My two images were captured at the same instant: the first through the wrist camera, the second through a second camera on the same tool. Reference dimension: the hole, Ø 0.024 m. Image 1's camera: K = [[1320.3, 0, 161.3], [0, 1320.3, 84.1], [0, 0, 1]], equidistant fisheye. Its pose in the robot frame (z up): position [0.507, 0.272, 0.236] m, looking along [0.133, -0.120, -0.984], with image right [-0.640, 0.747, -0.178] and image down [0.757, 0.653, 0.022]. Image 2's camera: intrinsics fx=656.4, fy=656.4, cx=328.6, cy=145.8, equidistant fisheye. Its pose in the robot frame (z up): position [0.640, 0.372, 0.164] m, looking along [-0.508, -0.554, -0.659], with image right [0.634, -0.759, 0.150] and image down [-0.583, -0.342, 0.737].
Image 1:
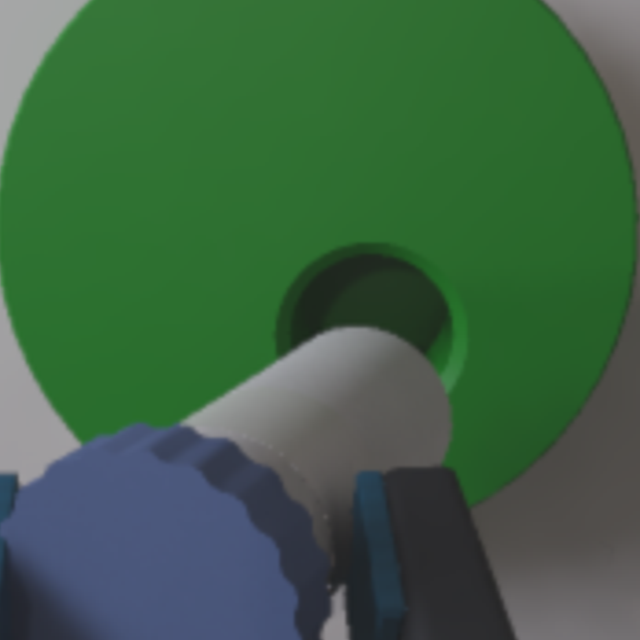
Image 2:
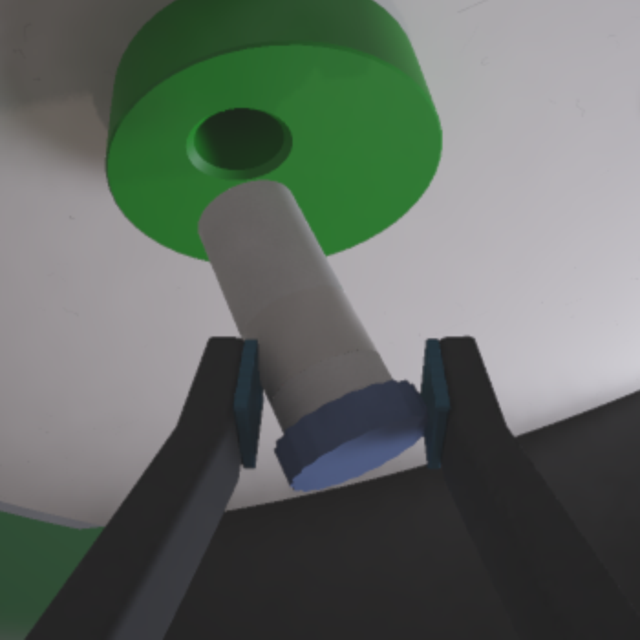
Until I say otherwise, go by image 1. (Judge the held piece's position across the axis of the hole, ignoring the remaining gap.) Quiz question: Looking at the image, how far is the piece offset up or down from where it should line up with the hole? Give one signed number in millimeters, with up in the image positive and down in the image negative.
-5 mm

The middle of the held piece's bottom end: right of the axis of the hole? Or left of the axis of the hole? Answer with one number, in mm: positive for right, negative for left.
0

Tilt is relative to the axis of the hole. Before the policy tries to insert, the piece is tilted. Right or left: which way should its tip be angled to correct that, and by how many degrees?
Left, 16 degrees

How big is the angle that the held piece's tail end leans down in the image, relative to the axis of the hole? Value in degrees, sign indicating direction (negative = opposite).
1

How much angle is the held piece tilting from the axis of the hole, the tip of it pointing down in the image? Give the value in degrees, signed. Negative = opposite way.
-1

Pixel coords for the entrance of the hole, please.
[371, 337]

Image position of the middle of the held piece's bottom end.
[363, 415]

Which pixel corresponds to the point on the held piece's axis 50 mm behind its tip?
[198, 559]

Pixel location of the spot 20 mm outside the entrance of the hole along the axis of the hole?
[367, 370]

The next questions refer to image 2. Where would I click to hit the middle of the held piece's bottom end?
[245, 213]

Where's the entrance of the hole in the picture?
[239, 146]

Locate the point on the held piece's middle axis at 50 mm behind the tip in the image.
[335, 401]

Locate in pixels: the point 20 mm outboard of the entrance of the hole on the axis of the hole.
[244, 207]

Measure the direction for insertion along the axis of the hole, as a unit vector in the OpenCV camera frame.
[-0.15, -0.74, 0.66]

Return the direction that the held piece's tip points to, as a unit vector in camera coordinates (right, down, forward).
[-0.41, -0.66, 0.63]

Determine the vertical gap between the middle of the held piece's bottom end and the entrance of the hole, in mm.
25 mm

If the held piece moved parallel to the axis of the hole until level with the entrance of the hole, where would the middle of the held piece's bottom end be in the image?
[238, 134]

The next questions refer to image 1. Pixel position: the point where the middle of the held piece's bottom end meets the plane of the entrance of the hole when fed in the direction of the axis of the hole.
[368, 368]
